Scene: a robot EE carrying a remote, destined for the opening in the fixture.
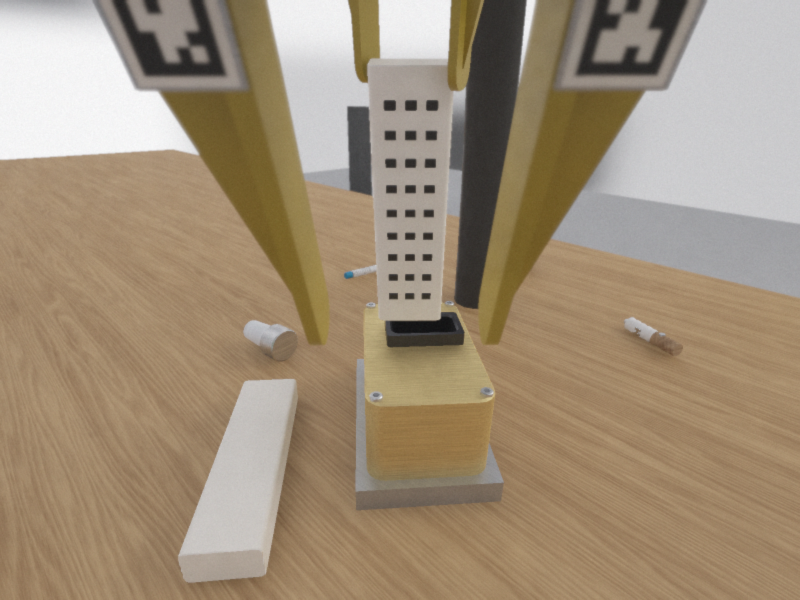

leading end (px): (409, 310)
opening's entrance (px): (423, 323)
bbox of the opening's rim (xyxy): [390, 314, 457, 332]
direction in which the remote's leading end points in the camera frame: [0.00, 0.80, 0.59]
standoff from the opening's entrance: 12.8 mm
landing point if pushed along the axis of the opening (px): (408, 330)
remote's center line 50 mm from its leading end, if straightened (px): (411, 226)
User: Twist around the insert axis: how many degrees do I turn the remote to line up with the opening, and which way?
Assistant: 5.1°, counterclockwise
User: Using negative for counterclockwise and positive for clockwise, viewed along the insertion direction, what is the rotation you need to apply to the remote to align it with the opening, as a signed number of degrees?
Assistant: -5.1°
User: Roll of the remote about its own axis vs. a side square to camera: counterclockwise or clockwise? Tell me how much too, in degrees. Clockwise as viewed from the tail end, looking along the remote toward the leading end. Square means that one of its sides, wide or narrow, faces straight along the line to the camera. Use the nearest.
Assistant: counterclockwise, 0.7°
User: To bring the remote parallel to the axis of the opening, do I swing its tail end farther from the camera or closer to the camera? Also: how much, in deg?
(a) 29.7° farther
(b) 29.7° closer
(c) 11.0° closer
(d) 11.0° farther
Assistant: d
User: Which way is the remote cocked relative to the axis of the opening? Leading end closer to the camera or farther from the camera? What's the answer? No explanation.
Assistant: farther
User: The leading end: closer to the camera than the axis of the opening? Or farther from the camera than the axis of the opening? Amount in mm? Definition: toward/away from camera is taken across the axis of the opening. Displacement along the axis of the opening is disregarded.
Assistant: closer, 9.8 mm
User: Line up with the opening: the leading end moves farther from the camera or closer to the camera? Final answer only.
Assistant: farther
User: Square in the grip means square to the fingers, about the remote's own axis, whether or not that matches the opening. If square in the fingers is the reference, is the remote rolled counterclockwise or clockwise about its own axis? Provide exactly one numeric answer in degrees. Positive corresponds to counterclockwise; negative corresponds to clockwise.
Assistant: 24.6
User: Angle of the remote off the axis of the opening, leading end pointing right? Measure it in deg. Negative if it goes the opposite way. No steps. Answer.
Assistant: 0.7
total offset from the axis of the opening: 13.0 mm
